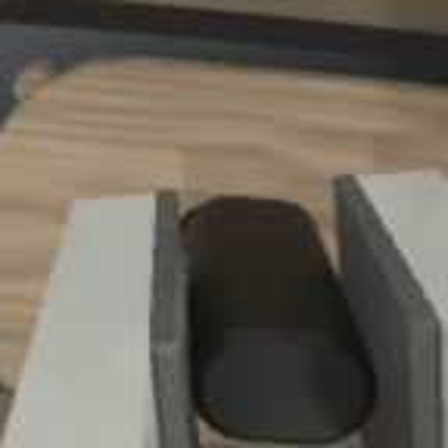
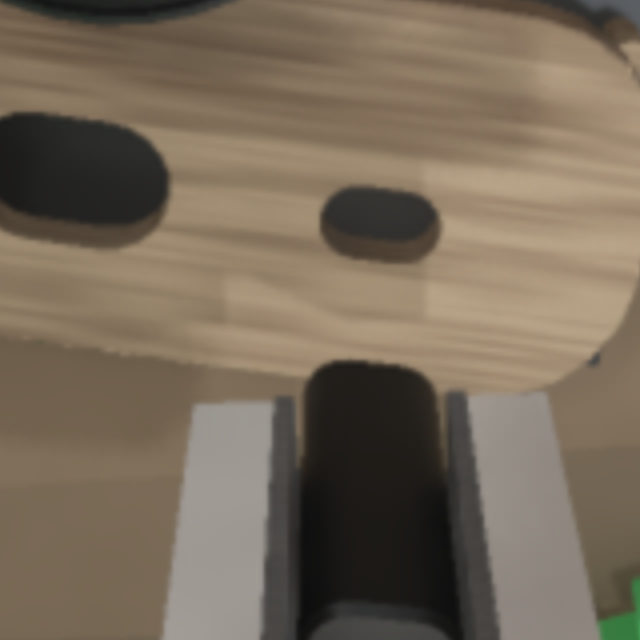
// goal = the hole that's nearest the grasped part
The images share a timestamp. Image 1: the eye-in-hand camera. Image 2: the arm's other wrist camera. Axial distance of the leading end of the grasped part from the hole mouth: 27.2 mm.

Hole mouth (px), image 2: (380, 225)
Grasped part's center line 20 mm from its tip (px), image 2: (374, 498)

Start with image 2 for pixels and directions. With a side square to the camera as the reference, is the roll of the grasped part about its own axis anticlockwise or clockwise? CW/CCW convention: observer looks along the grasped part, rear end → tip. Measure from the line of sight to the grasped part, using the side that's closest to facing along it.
Clockwise
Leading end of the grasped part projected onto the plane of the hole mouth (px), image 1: (239, 182)
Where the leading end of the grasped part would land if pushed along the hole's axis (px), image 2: (366, 284)
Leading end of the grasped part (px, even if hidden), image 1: (251, 238)
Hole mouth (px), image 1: (229, 242)
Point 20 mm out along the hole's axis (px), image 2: (384, 300)

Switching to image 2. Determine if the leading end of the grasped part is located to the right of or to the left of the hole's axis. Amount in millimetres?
2.0 mm left

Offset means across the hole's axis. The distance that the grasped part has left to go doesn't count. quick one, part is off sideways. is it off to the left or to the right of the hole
to the left
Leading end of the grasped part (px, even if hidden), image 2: (370, 396)

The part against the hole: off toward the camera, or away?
away

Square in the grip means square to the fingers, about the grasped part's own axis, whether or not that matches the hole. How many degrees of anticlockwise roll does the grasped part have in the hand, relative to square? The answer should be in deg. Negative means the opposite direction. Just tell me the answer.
-10
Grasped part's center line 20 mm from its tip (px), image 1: (264, 294)
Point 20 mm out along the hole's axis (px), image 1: (236, 289)

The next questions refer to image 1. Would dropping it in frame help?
Yes

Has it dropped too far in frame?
No

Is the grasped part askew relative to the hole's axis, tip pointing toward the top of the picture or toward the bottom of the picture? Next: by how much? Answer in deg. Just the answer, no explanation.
0°
